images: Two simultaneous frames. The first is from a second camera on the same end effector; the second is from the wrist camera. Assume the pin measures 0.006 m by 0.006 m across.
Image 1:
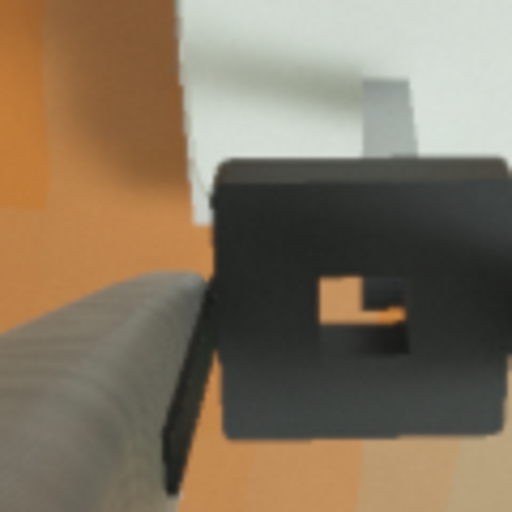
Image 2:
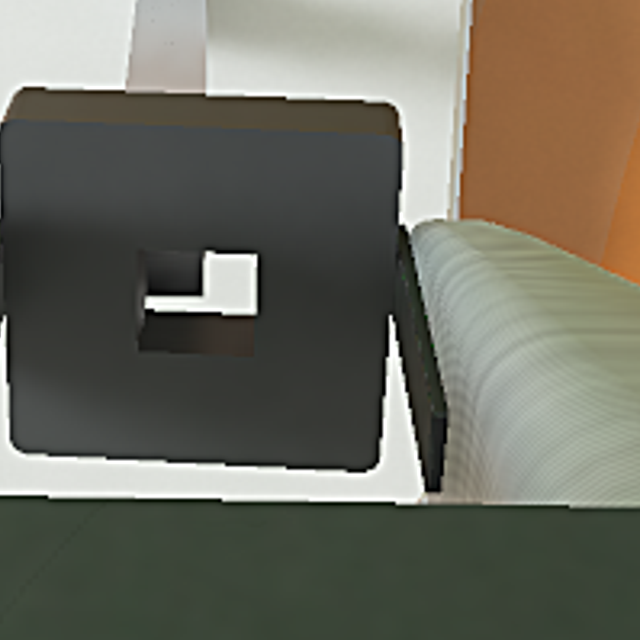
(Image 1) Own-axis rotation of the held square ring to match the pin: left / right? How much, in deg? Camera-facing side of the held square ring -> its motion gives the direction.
Left, 2 deg
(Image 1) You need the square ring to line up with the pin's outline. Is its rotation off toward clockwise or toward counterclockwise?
It's off toward clockwise.
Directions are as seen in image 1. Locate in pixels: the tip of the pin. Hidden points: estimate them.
(395, 279)
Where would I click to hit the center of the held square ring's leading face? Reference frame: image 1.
(362, 285)
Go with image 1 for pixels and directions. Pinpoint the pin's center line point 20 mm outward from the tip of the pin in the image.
(403, 430)
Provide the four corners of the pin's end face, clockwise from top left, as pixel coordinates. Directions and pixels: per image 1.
(359, 248), (431, 248), (430, 309), (361, 310)
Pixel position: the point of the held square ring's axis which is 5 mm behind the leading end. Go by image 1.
(365, 316)
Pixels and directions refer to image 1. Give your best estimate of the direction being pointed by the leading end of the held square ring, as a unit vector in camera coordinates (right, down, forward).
[-0.04, -0.36, 0.93]
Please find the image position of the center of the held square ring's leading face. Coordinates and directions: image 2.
(201, 263)
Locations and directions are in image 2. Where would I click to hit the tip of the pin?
(157, 256)
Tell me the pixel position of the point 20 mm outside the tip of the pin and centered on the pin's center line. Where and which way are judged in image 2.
(145, 439)
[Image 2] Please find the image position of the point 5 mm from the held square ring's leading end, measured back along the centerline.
(196, 303)
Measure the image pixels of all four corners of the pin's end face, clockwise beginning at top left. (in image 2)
(108, 215), (203, 215), (204, 297), (112, 297)
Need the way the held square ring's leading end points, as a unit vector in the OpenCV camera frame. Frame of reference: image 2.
[0.07, -0.44, 0.90]
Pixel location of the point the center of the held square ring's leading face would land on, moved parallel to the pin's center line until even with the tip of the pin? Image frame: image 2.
(201, 256)
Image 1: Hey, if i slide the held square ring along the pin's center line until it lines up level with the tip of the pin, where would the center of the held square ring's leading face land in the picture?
(362, 280)
